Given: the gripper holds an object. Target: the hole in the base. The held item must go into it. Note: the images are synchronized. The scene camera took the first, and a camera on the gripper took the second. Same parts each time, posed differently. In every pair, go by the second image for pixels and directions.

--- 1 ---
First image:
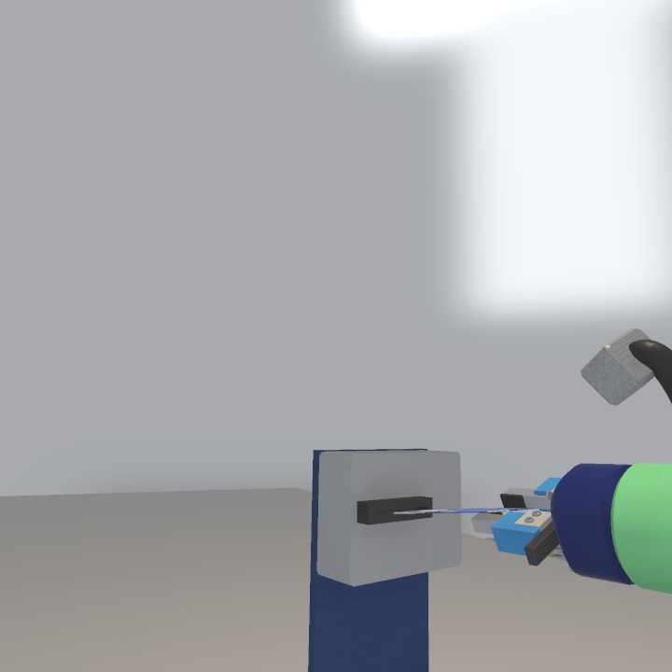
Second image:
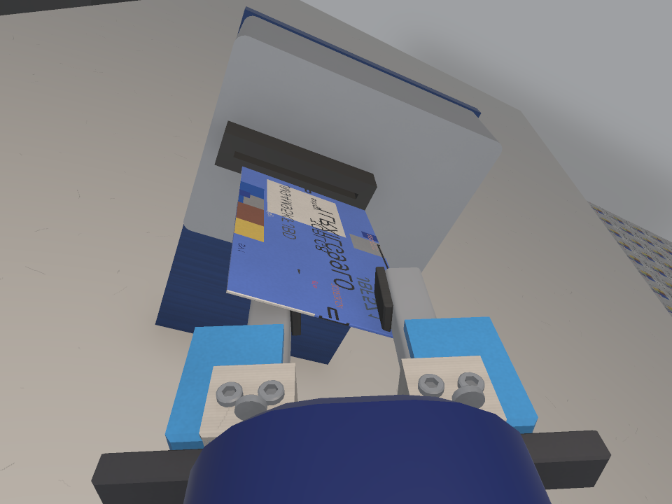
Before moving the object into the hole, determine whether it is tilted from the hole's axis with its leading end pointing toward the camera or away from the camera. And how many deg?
away, 6°
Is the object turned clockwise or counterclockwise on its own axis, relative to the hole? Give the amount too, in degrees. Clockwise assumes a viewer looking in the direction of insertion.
clockwise, 1°
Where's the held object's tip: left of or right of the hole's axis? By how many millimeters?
right, 3.1 mm
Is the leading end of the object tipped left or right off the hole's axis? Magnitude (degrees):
left, 3°
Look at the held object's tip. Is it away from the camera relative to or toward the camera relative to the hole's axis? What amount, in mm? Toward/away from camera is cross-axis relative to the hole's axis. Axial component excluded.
away, 0.5 mm
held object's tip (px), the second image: [305, 190]
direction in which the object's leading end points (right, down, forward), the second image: [-0.13, -0.50, 0.86]

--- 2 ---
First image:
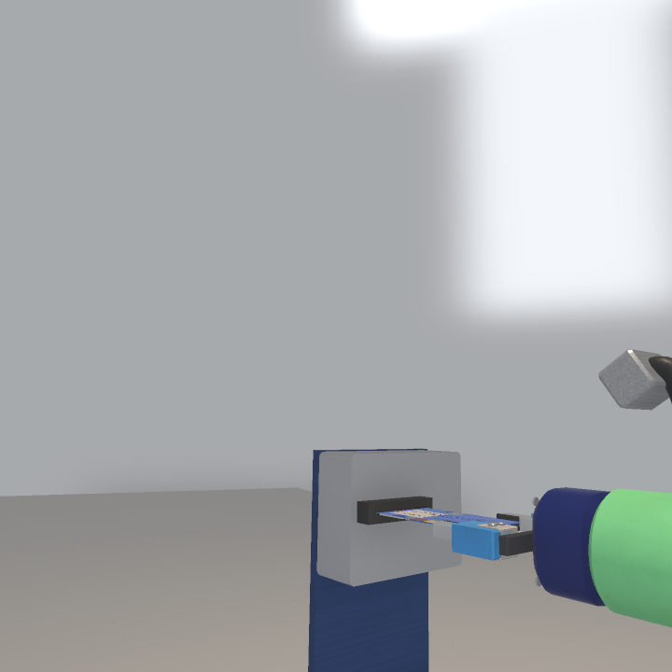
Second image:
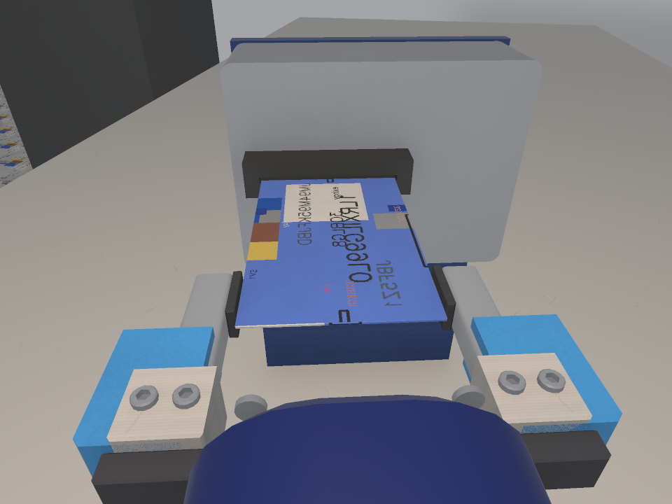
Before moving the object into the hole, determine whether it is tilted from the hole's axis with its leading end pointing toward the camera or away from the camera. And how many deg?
0°
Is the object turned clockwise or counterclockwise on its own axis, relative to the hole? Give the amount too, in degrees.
0°
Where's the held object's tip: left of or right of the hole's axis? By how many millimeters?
left, 0.1 mm
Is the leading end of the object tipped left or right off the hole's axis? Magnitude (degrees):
0°
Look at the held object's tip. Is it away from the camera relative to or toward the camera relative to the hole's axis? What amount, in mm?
away, 0.1 mm
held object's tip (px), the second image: [328, 179]
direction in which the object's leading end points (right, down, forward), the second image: [-0.05, -0.55, 0.83]

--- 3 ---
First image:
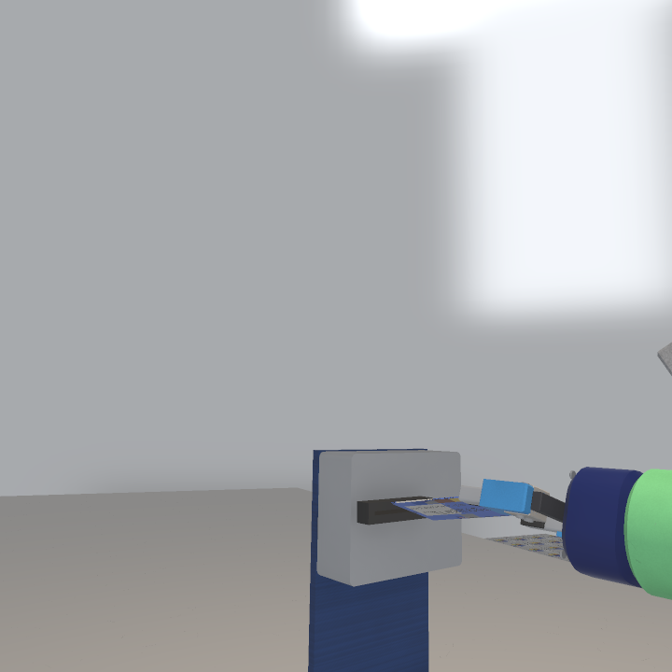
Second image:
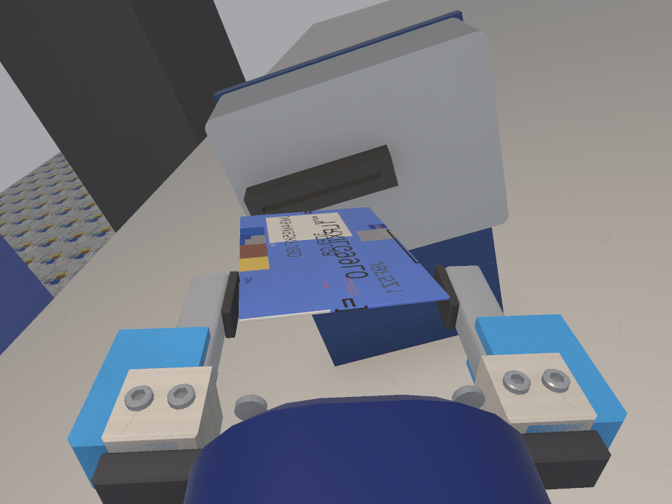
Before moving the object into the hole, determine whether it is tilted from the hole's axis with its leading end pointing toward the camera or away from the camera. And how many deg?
away, 12°
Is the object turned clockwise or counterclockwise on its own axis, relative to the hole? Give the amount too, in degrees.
clockwise, 17°
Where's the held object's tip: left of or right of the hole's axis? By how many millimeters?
left, 6.8 mm
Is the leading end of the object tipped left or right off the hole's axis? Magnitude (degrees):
left, 8°
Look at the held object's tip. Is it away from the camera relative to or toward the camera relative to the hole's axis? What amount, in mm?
away, 0.2 mm
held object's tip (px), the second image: [305, 212]
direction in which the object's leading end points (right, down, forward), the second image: [-0.18, -0.36, 0.92]

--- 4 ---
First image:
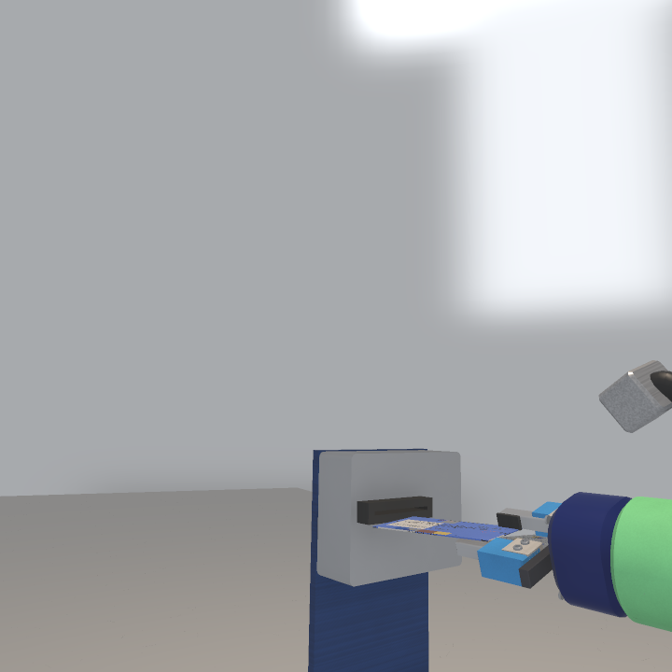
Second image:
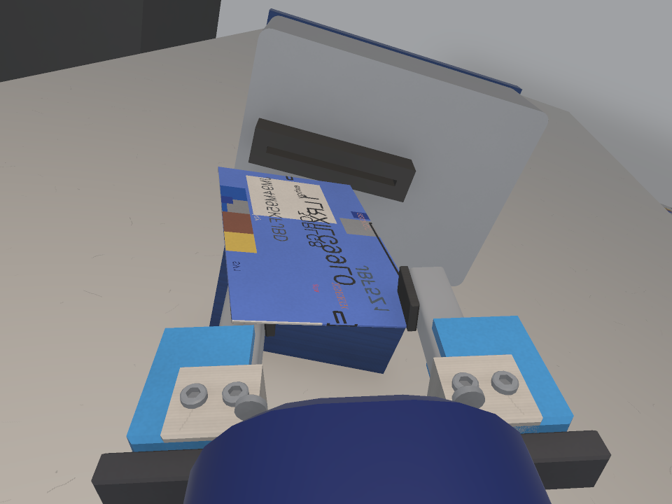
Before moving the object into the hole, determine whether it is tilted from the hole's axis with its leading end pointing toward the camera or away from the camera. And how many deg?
toward, 1°
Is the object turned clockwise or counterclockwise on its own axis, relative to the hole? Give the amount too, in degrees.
counterclockwise, 1°
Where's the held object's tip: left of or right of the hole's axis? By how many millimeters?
left, 18.3 mm
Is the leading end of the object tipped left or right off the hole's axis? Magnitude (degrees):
left, 13°
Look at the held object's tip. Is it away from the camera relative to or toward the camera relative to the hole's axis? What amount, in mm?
away, 2.0 mm
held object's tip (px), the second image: [287, 177]
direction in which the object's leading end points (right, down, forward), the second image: [-0.24, -0.57, 0.79]
